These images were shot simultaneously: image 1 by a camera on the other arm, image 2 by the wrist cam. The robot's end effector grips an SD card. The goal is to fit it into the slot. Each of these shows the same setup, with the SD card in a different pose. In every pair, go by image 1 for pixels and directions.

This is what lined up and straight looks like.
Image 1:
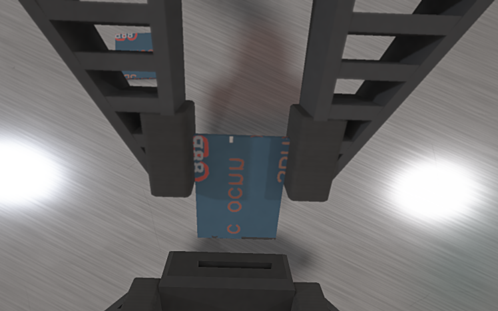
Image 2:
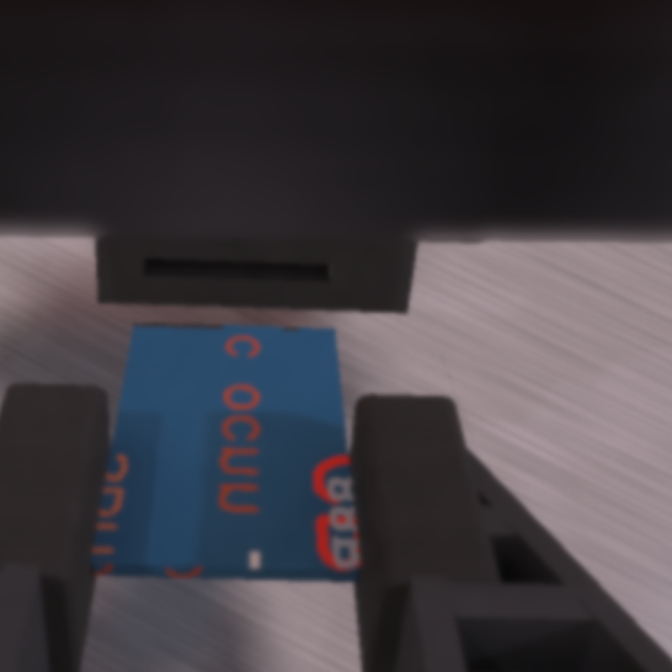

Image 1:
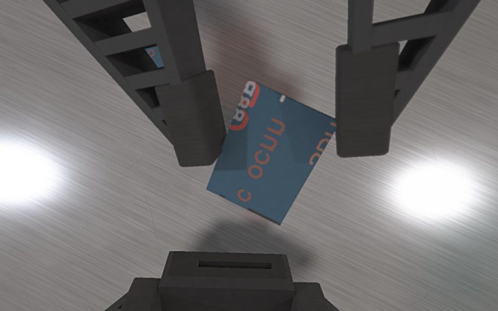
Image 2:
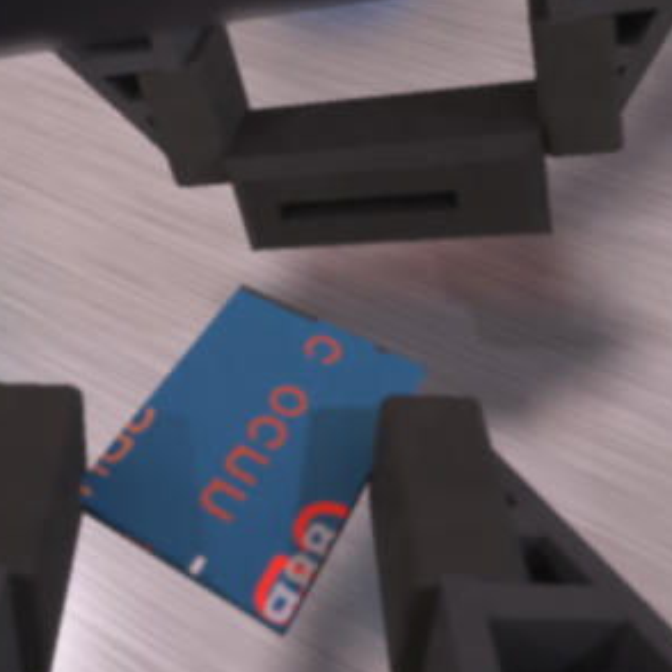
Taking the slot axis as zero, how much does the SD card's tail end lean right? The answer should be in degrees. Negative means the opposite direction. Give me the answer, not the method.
19
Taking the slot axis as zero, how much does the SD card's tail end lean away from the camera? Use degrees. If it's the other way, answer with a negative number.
1
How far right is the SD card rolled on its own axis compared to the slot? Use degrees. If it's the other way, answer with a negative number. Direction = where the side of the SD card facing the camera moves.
-16
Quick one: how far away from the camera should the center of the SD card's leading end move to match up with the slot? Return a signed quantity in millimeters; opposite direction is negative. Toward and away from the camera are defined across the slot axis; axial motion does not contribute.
-1.2
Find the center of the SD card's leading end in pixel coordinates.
(243, 206)

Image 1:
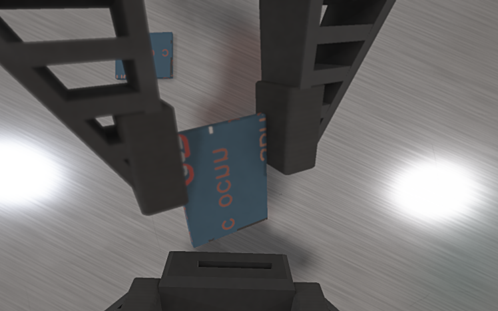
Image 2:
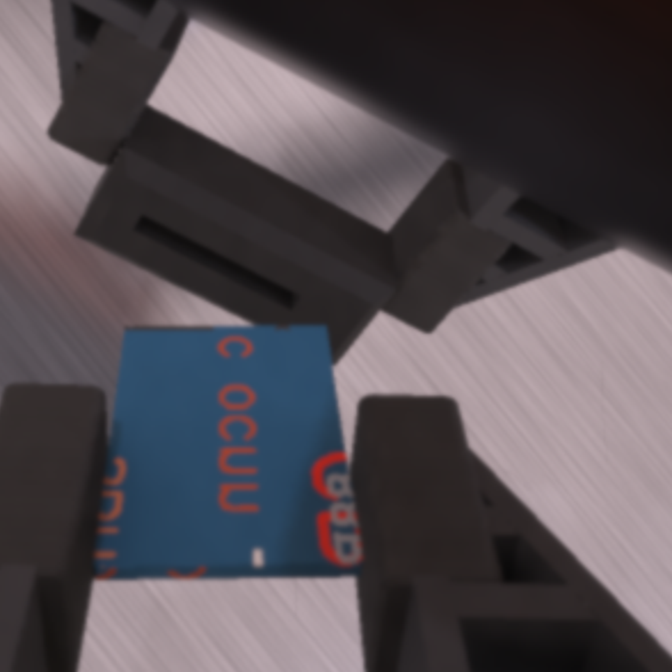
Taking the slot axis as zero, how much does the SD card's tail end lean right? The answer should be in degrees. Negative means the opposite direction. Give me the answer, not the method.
-7
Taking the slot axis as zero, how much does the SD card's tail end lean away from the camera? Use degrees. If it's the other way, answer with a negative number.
-2
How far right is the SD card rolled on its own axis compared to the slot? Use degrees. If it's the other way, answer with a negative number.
27
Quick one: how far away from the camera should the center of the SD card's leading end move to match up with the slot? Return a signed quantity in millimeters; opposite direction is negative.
2.9
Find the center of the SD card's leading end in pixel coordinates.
(231, 231)
